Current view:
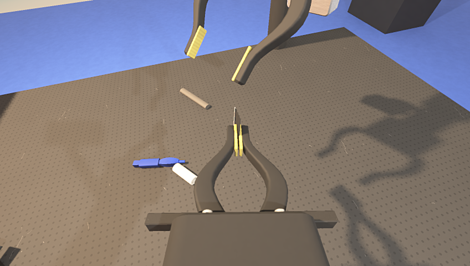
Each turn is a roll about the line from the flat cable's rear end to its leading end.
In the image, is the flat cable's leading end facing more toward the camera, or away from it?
away
